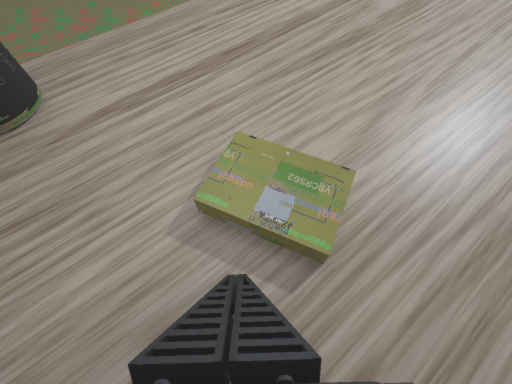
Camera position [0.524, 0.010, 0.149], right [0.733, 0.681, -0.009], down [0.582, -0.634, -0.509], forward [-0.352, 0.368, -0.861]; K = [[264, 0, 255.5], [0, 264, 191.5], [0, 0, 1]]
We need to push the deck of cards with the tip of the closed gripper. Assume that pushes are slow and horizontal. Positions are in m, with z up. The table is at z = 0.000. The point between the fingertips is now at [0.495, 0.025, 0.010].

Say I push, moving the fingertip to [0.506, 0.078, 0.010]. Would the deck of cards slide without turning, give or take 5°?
No
